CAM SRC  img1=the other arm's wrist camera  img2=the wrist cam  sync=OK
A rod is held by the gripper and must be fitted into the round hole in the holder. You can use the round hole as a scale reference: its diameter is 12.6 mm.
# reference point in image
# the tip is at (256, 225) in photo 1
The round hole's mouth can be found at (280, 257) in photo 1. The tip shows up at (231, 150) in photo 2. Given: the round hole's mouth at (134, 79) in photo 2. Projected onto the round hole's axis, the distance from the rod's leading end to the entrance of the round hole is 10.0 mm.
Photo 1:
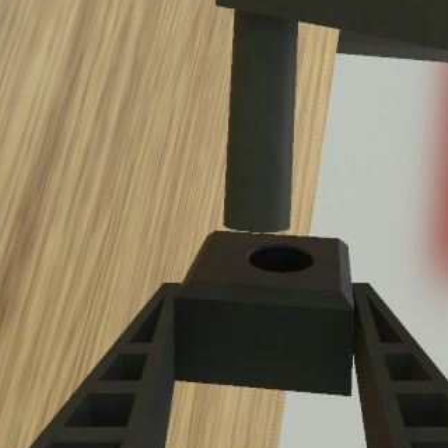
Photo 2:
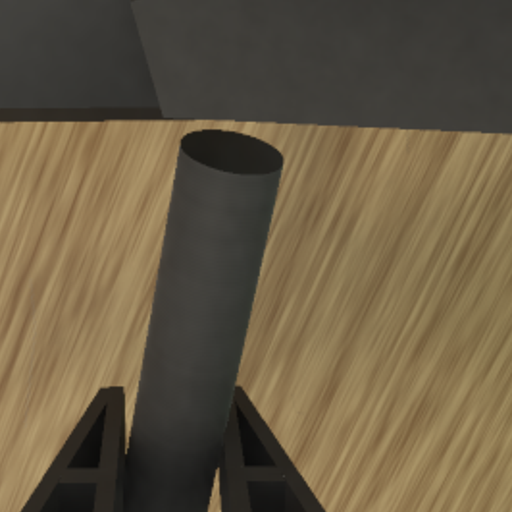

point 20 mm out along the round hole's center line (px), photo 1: (283, 156)
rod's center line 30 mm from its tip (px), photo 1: (264, 56)
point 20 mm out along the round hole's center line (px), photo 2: (138, 247)
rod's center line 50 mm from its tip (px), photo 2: (165, 494)
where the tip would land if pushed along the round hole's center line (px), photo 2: (233, 67)
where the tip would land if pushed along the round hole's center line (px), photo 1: (255, 280)
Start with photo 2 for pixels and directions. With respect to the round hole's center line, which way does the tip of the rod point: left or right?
right
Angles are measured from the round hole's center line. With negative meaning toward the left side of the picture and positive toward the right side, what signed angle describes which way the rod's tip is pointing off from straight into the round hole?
+9.3°
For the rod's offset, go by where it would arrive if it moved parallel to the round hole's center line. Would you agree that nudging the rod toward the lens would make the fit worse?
No
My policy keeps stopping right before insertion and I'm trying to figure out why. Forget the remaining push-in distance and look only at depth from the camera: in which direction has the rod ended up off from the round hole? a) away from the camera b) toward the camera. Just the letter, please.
a
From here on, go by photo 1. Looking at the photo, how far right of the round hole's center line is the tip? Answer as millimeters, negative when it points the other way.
-4.7
